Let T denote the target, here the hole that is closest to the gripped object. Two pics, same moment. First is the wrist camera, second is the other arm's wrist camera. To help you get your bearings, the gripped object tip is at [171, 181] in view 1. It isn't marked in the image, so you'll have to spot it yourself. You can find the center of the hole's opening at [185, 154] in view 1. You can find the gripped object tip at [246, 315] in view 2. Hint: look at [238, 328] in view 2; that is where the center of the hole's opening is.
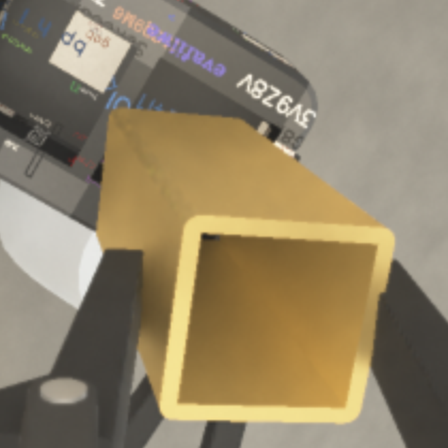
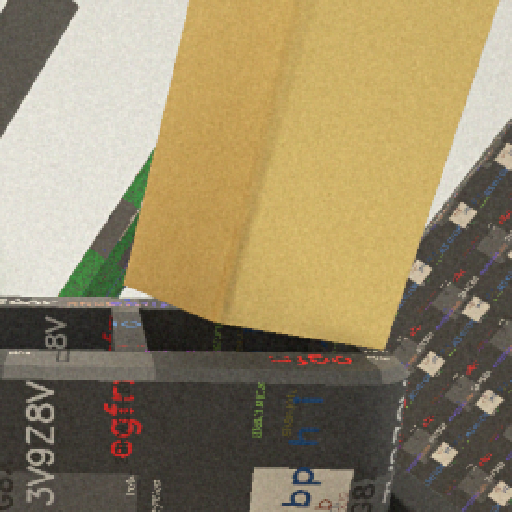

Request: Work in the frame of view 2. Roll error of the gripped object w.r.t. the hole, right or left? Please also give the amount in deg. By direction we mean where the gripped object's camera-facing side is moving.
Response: Right, 23°
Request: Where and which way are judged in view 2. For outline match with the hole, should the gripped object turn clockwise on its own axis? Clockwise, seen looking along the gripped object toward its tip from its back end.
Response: Yes
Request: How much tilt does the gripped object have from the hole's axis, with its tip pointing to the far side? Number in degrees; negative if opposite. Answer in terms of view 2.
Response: -6
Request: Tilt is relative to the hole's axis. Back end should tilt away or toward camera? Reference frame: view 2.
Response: toward
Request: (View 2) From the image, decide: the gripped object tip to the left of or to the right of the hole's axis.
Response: Right
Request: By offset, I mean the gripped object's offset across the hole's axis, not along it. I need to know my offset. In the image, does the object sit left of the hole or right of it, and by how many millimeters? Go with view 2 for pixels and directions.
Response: Right of it, 1 mm
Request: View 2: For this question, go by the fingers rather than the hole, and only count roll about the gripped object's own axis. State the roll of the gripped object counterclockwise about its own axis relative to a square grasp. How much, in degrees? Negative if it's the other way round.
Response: -5
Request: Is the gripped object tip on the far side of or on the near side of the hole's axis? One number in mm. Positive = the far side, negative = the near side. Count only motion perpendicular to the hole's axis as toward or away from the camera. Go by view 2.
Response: -6
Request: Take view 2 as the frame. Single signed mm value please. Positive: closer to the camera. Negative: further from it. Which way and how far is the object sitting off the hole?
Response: 6
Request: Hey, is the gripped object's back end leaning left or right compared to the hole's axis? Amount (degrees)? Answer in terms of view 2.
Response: Right, 10°
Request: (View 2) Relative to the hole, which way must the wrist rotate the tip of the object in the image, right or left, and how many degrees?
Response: Right, 10 degrees
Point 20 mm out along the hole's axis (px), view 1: [184, 174]
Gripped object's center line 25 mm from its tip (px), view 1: [195, 215]
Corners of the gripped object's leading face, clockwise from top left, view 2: [118, 283], [270, 309], [391, 351], [215, 322]
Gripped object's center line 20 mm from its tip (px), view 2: [284, 180]
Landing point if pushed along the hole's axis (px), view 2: [245, 337]
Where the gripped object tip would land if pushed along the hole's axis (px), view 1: [171, 178]
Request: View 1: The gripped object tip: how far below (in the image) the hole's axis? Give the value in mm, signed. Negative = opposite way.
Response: 5
